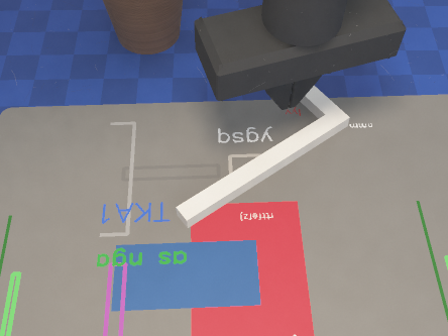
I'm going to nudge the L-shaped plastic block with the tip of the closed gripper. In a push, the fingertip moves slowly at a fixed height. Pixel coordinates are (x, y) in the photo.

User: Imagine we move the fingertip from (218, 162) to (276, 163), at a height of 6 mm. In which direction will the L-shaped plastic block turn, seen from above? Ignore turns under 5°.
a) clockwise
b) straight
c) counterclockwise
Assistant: c
